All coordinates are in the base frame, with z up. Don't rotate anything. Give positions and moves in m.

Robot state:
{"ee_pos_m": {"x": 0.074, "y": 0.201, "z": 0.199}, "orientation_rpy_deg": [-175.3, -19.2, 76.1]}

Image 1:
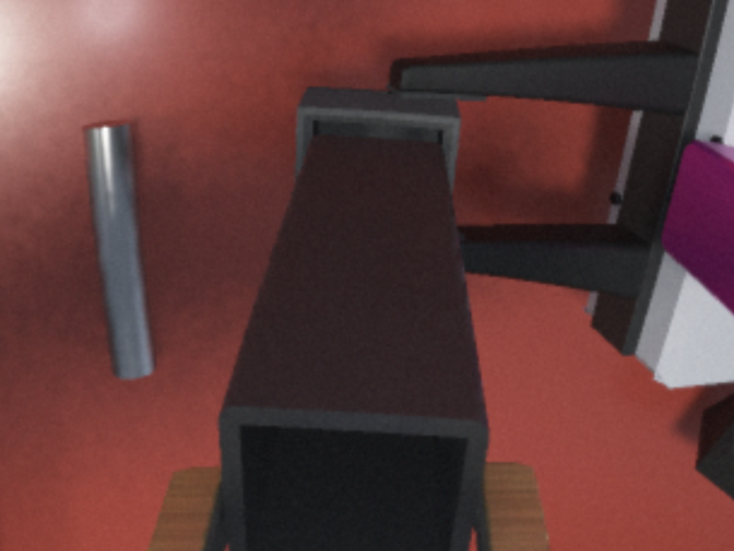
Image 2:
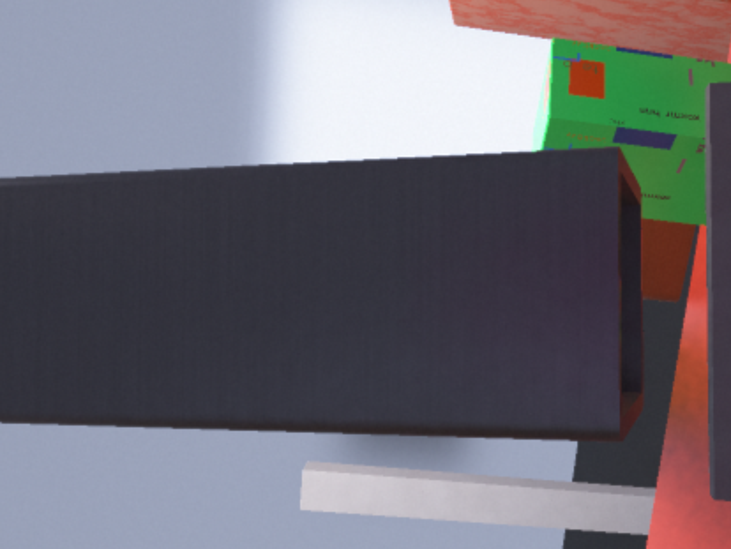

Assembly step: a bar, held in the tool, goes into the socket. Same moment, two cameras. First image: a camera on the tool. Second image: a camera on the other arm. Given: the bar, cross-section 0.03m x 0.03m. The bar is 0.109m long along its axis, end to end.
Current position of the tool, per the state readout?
{"x": 0.074, "y": 0.201, "z": 0.199}
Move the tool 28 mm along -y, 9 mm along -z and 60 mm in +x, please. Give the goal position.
{"x": 0.134, "y": 0.173, "z": 0.190}
